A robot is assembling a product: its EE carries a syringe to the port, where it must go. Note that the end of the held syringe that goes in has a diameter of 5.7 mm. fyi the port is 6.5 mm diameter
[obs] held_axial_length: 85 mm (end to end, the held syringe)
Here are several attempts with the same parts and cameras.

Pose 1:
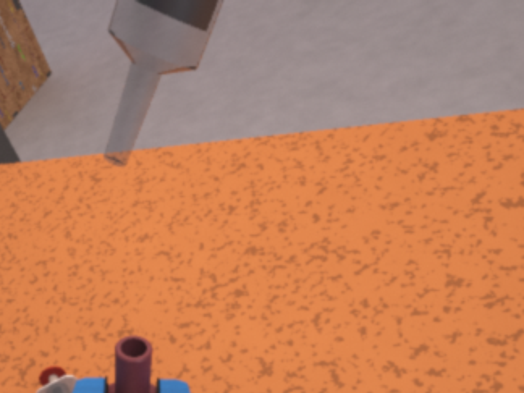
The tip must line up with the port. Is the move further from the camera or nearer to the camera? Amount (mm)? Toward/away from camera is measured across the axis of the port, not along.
5.3 mm nearer
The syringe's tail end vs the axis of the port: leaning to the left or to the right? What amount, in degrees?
19.0° right
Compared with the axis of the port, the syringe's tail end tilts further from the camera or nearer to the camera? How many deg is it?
13.0° further

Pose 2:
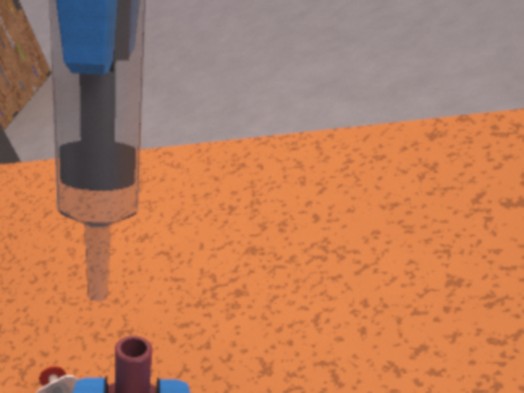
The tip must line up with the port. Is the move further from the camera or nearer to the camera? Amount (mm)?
2.0 mm nearer
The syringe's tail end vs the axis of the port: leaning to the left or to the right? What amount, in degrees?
0.8° right
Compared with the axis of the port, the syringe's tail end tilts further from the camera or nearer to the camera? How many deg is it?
14.6° further

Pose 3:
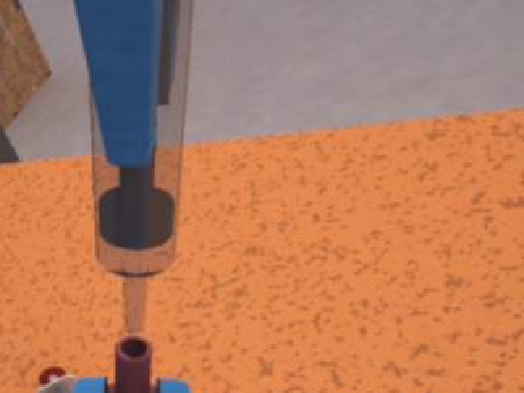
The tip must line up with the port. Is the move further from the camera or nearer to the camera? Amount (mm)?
0.2 mm nearer
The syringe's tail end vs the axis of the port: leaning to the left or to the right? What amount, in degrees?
0.8° left
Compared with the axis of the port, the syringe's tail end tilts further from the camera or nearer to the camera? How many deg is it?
2.8° further

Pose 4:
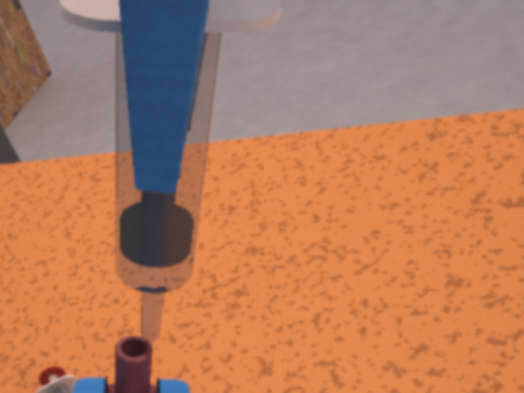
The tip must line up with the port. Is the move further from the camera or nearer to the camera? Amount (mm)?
2.0 mm nearer
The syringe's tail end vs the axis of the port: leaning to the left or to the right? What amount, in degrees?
0.0°
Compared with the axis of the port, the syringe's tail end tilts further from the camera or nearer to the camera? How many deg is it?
0.0°

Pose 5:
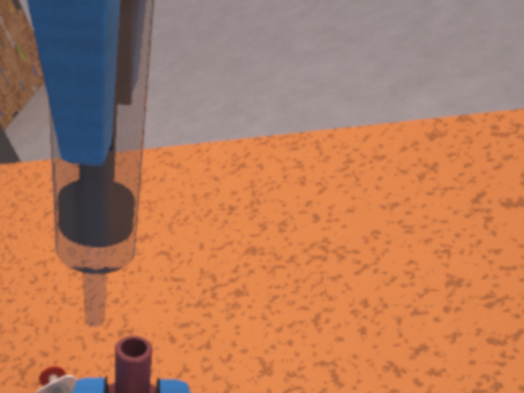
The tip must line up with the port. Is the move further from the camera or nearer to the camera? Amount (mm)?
1.9 mm nearer
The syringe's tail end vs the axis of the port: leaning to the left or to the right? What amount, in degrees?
2.1° right
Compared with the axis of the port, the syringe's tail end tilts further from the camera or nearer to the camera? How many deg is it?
0.2° nearer
